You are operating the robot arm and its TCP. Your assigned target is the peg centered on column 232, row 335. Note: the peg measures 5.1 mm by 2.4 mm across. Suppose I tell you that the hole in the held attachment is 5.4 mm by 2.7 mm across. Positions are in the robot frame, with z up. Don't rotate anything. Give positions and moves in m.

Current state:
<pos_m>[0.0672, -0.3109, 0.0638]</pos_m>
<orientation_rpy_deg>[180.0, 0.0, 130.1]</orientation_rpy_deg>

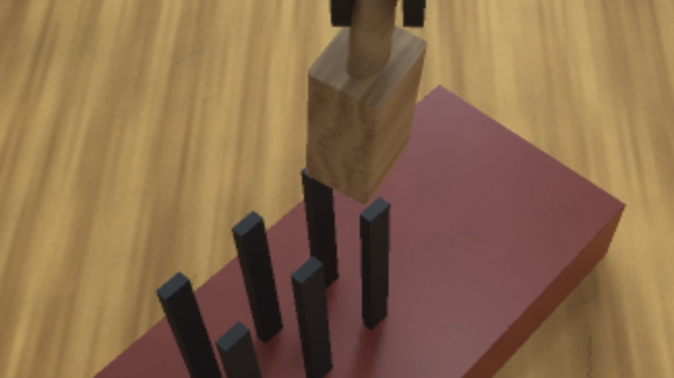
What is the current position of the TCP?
[0.0672, -0.3109, 0.0638]
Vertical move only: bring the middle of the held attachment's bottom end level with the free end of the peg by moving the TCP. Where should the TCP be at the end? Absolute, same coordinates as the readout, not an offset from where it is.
[0.0672, -0.3109, 0.0493]
